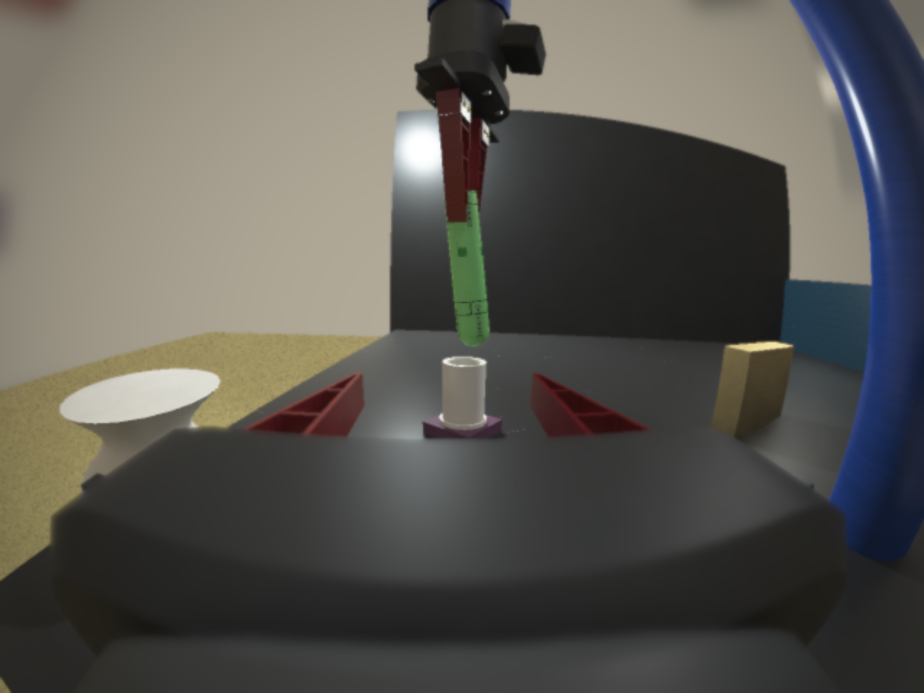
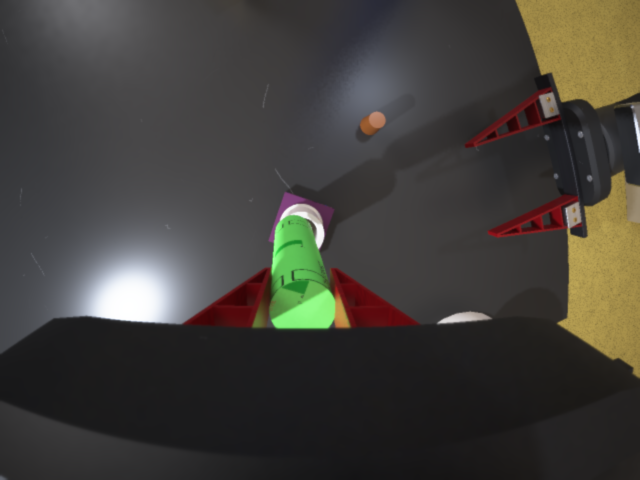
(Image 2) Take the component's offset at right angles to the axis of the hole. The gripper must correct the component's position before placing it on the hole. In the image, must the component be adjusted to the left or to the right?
To the right
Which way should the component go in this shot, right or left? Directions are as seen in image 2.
It should go right.
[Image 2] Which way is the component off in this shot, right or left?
It's off to the left.
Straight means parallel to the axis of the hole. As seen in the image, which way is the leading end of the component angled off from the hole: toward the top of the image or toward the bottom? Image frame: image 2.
top
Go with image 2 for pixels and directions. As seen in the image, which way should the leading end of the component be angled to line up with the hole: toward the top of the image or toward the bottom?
bottom
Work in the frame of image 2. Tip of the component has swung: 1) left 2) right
1
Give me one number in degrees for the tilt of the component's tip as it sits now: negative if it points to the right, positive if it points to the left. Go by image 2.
+3°
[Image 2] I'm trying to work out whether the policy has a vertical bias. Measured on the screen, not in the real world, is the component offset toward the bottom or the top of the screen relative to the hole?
Top
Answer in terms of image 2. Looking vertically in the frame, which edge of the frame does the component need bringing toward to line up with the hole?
The bottom edge
